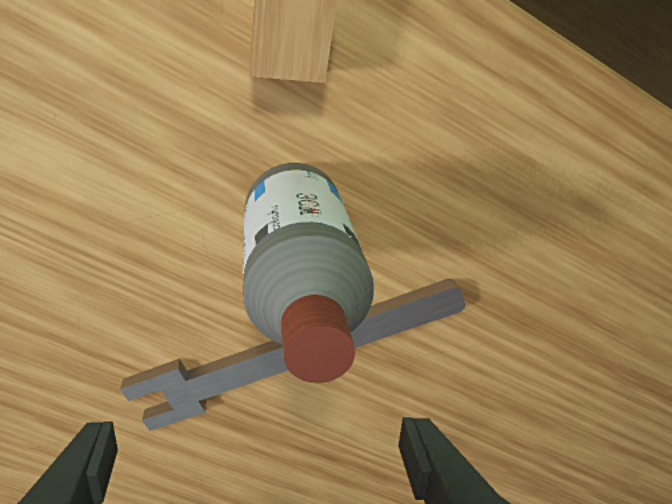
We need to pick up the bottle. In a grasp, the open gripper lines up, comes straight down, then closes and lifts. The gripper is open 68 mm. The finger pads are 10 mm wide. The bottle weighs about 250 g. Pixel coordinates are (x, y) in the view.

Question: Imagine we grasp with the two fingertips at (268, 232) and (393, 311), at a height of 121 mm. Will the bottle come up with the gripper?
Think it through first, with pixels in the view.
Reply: Way in: clear.
The fingers overlap it by 5 mm from their tips.
They meet a corner or a slope.
That's too steep for friction to hold.
Answer: No
